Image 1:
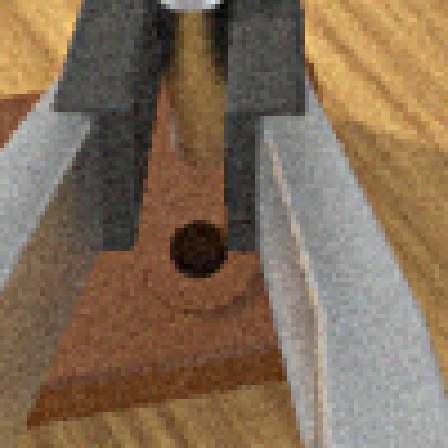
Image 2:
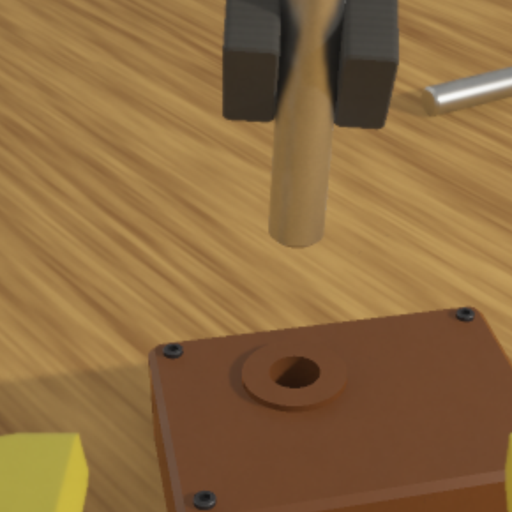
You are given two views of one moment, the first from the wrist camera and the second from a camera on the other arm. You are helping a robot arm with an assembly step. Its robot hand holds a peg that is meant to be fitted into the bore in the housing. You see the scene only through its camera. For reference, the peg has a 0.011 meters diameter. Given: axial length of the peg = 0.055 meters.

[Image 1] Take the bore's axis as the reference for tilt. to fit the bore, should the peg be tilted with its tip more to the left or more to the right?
left

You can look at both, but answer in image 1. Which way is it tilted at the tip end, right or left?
right

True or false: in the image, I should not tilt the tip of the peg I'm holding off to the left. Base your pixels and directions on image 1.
False

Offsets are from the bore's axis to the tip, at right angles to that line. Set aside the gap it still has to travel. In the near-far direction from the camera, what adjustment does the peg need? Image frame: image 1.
Move it nearer the camera.
